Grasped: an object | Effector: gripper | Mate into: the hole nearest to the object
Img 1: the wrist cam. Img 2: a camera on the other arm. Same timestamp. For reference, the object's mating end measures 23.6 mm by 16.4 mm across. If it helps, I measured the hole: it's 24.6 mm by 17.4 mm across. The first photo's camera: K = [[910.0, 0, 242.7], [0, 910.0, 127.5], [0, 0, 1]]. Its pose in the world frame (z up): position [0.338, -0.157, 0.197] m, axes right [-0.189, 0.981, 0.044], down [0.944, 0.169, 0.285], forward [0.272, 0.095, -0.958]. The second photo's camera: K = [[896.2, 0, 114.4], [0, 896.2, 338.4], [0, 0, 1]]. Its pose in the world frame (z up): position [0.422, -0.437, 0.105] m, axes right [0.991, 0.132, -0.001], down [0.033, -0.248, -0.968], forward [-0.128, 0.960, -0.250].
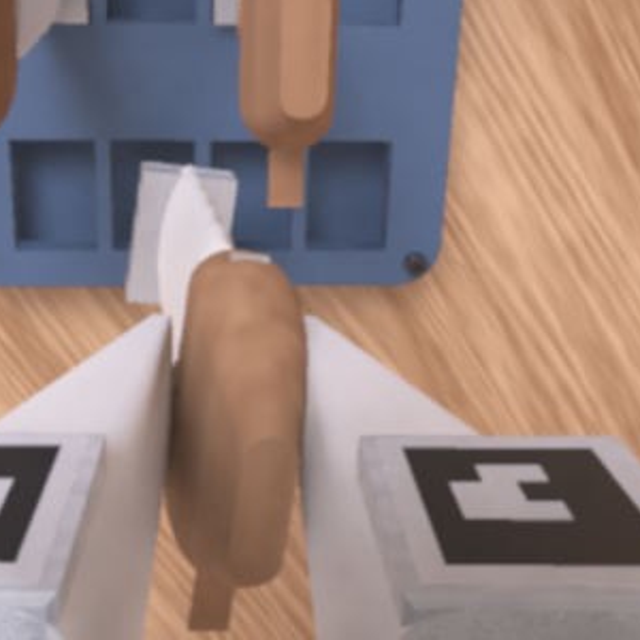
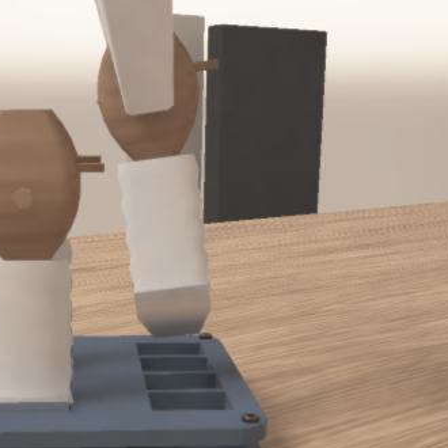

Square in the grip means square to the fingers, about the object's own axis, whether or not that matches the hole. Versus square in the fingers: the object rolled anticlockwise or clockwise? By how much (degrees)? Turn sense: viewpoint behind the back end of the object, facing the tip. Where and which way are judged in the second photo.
clockwise, 8 degrees

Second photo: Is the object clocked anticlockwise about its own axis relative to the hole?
no

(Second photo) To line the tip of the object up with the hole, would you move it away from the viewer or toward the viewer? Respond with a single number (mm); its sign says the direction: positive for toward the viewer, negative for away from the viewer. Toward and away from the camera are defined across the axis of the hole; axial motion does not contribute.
4.8

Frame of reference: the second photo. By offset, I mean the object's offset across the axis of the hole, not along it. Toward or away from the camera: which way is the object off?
Away from the camera

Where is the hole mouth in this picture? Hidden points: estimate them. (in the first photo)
(153, 196)

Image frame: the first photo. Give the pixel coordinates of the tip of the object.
(175, 218)

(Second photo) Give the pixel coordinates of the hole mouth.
(182, 381)

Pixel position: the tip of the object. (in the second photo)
(177, 333)

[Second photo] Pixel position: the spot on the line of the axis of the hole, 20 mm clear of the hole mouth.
(183, 321)

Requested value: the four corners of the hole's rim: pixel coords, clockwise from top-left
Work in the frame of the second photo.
(143, 374), (215, 373), (223, 388), (146, 389)

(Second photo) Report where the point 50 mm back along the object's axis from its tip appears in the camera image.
(158, 180)

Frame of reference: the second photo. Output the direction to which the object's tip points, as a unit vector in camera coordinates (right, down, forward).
[0.13, 0.98, 0.15]

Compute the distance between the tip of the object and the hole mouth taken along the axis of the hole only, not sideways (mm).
14.9 mm

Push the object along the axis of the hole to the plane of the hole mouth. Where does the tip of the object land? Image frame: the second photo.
(176, 376)

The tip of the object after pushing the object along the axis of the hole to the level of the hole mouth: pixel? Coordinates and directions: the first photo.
(177, 191)
